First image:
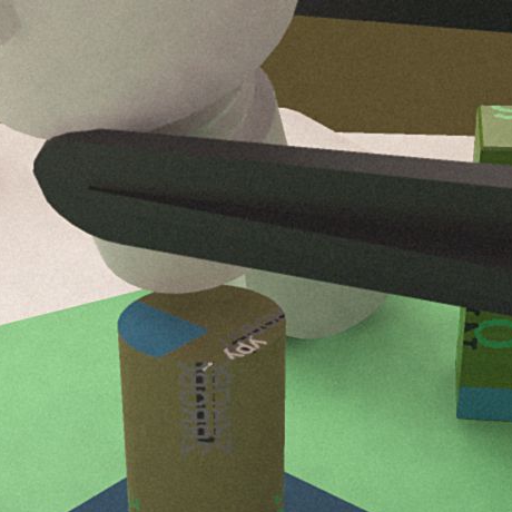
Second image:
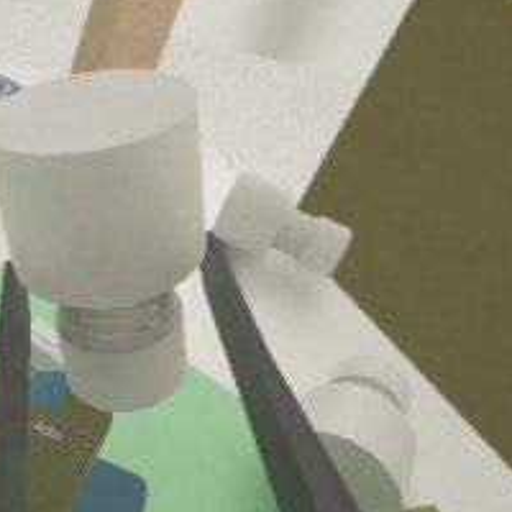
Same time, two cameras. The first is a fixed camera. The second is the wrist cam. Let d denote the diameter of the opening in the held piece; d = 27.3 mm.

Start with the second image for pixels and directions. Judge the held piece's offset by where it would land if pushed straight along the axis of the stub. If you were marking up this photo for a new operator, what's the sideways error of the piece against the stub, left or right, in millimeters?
Right, 10.0 mm

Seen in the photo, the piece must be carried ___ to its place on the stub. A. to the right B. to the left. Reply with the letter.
B

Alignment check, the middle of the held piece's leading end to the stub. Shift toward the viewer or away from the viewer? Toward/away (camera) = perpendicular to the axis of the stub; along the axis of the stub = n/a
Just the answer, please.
Toward

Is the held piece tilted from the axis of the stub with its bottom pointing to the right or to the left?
Right

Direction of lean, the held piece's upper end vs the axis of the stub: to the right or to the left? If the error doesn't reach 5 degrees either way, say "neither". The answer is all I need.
Left
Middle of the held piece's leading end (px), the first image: (196, 213)
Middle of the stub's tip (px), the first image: (201, 321)
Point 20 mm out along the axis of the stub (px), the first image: (198, 196)
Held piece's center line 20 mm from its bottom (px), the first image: (163, 119)
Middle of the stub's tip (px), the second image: (67, 405)
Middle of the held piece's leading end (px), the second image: (126, 366)
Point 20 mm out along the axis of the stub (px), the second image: (90, 351)
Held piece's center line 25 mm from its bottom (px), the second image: (115, 292)
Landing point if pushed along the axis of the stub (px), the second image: (113, 394)
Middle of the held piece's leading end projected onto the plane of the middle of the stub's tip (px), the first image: (197, 276)
